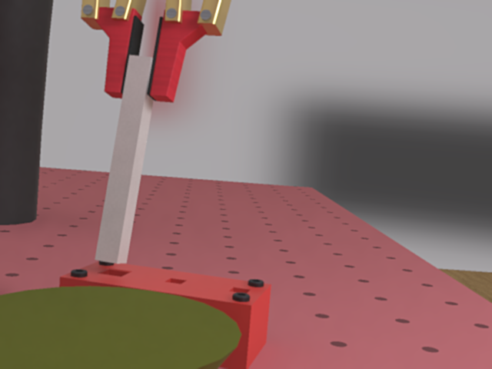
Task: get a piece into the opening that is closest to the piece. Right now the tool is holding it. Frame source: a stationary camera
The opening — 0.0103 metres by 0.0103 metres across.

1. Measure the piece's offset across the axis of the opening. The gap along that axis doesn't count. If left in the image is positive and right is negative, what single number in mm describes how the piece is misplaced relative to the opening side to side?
+1.9 mm
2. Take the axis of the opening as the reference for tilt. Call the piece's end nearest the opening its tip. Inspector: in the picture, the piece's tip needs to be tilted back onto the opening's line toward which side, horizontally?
Right
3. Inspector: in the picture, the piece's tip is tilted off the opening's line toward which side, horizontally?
Left
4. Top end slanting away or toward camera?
away
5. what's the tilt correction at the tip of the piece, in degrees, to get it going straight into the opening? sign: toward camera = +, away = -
-8°
